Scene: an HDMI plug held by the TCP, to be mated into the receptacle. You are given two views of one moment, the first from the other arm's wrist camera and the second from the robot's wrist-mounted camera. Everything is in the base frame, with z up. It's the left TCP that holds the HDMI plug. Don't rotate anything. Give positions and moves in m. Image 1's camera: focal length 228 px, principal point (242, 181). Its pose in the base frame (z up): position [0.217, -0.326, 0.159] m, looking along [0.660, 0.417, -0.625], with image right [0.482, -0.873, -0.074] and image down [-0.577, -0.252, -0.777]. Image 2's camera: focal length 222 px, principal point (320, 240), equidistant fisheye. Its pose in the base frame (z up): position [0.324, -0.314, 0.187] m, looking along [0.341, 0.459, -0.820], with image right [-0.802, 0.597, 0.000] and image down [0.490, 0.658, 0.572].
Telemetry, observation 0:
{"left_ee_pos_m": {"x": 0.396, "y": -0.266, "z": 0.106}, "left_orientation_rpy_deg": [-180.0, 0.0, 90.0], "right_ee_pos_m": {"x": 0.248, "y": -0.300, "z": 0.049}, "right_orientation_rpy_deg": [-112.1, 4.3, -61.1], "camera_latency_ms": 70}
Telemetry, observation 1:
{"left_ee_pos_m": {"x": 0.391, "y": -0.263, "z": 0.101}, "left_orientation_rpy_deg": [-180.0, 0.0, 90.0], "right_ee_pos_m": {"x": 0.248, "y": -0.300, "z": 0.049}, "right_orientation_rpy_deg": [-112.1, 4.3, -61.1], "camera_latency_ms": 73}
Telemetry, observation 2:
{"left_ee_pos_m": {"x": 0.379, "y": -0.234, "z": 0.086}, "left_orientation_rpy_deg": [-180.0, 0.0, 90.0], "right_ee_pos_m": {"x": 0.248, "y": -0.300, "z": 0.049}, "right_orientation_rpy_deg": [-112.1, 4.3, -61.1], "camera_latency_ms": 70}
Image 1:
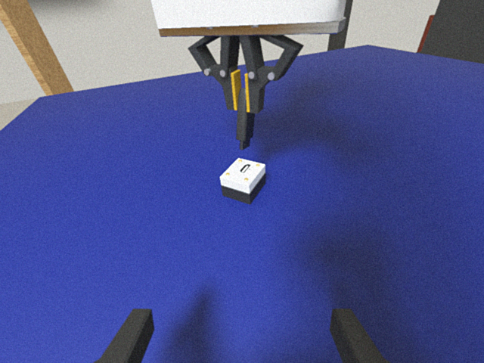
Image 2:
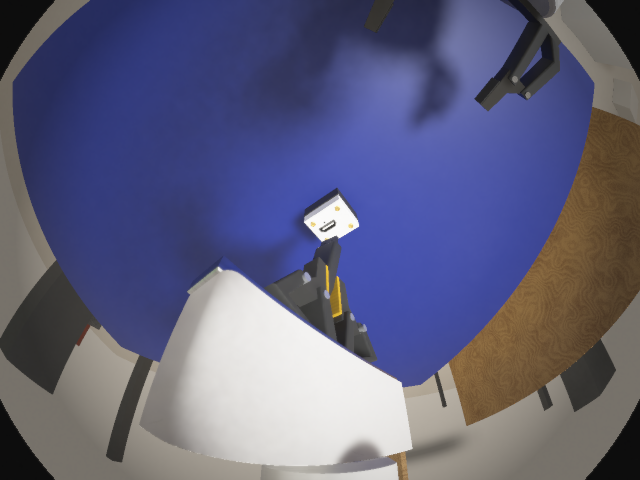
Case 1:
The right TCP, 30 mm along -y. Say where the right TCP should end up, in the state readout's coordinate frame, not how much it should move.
{"x": 0.248, "y": -0.330, "z": 0.049}
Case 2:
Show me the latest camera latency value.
70 ms
